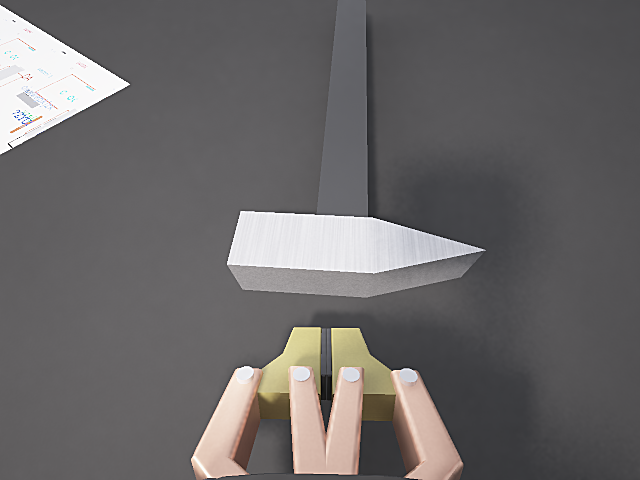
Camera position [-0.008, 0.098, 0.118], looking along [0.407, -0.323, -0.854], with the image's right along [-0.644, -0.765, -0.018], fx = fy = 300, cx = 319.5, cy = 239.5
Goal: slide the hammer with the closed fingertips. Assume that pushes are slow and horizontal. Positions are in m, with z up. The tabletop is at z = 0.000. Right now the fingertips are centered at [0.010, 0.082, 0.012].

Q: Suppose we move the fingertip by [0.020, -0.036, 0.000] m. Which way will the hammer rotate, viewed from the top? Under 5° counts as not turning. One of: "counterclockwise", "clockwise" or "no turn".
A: counterclockwise
